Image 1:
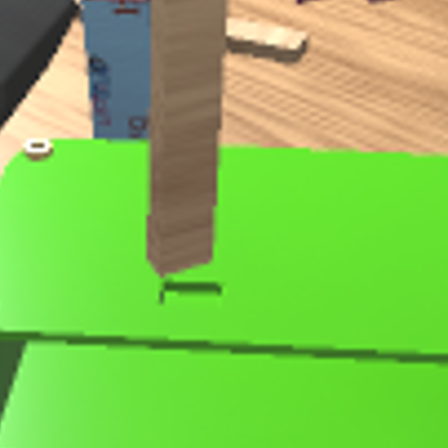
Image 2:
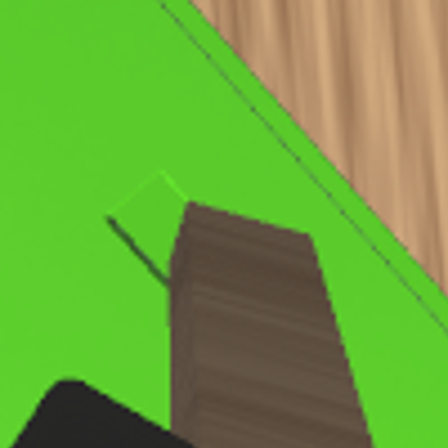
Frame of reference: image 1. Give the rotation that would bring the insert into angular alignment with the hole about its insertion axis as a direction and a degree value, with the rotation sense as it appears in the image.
clockwise 33 deg
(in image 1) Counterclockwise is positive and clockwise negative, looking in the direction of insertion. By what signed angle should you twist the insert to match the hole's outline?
-33°
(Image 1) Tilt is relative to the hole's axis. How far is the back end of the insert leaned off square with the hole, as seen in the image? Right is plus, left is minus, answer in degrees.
4°
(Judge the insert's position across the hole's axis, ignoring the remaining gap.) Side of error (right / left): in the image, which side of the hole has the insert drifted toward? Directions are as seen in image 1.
Left
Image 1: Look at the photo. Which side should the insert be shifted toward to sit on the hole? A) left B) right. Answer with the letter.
B
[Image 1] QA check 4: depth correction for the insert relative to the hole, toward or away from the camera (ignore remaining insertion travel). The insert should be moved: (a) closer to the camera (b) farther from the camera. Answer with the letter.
b
